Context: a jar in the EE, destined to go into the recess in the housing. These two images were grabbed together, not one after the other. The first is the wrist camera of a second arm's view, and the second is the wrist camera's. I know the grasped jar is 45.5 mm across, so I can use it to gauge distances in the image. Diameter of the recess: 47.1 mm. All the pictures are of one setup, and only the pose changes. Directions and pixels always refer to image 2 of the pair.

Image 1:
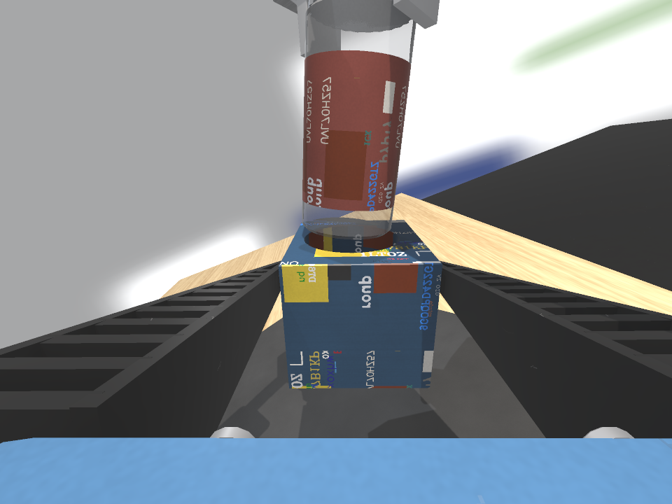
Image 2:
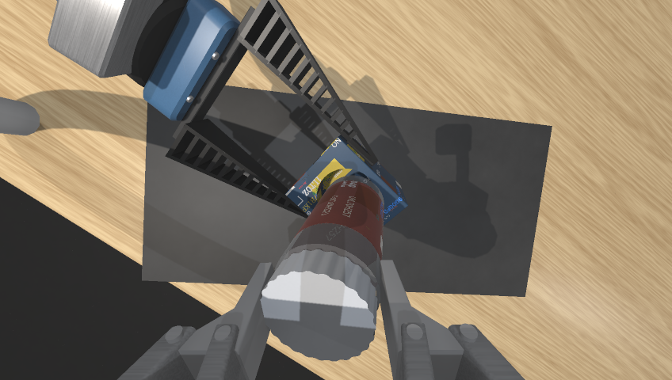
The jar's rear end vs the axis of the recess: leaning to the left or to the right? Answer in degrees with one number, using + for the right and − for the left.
-3
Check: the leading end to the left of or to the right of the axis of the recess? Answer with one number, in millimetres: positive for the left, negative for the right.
-6
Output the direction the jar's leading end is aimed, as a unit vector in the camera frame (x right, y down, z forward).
[0.21, -0.36, 0.91]

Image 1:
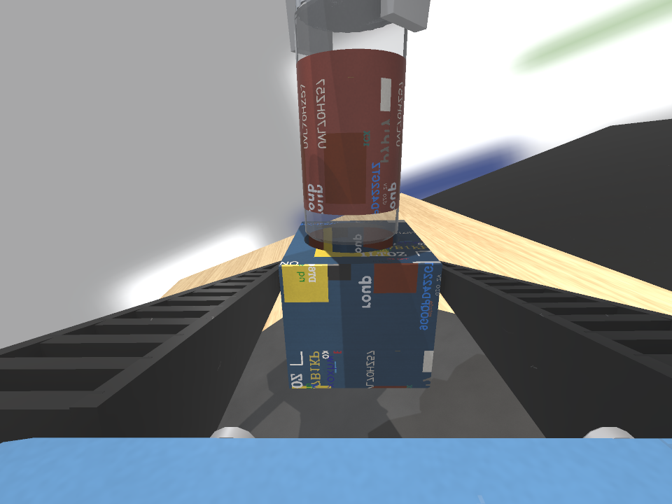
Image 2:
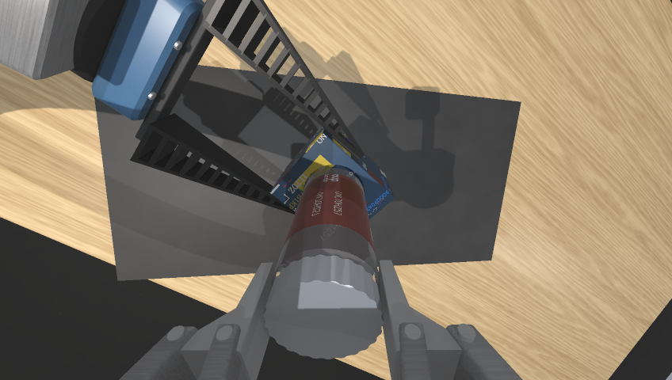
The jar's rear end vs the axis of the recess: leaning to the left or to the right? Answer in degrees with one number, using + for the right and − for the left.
0
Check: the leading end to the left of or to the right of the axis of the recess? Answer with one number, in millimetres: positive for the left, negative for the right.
0
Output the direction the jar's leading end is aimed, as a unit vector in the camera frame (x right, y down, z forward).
[0.03, -0.43, 0.90]

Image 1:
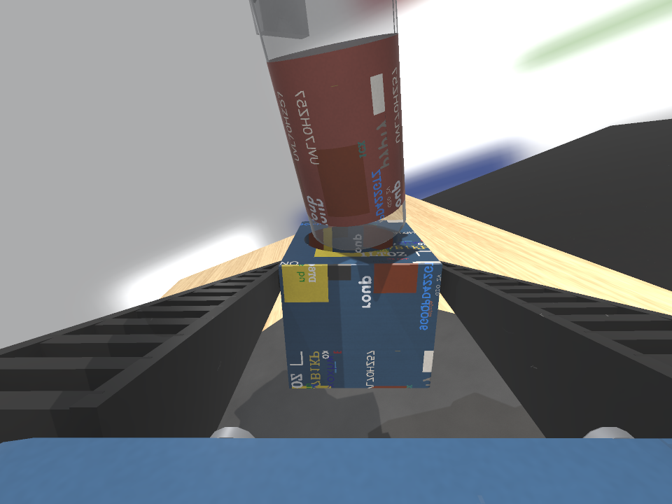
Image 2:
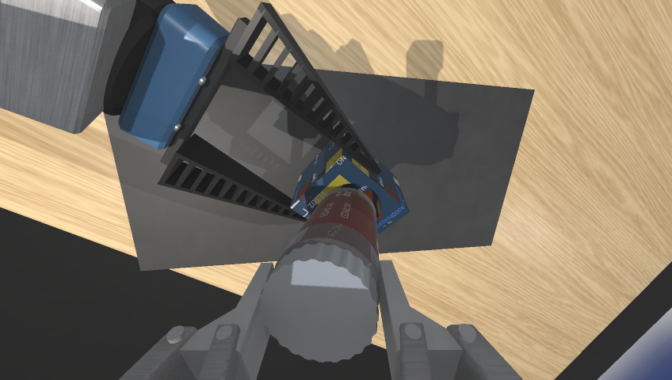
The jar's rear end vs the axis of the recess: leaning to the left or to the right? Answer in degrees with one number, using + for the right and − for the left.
-6
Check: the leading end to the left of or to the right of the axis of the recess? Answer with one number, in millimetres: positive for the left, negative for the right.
4
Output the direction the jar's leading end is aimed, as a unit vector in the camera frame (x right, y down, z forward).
[0.15, -0.24, 0.96]

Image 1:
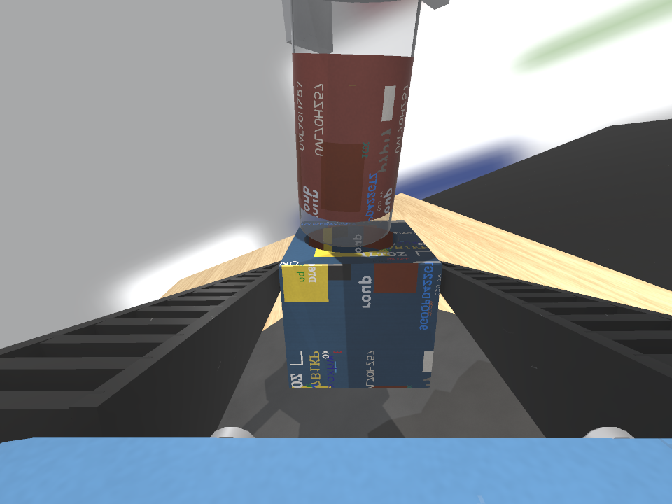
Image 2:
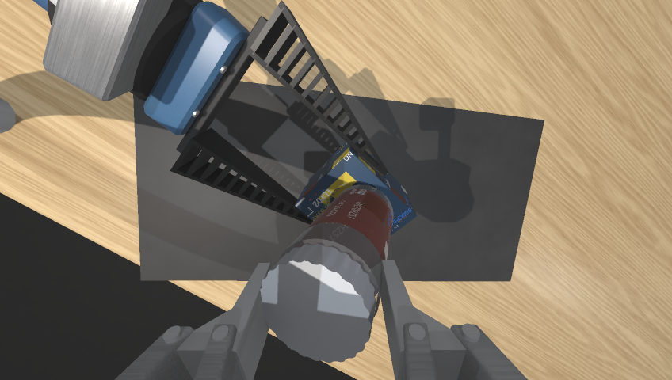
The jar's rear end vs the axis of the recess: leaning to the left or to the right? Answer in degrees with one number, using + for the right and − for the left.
-11
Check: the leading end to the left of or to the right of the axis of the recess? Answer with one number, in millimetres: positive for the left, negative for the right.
-5
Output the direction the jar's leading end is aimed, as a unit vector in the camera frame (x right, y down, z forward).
[0.29, -0.26, 0.92]
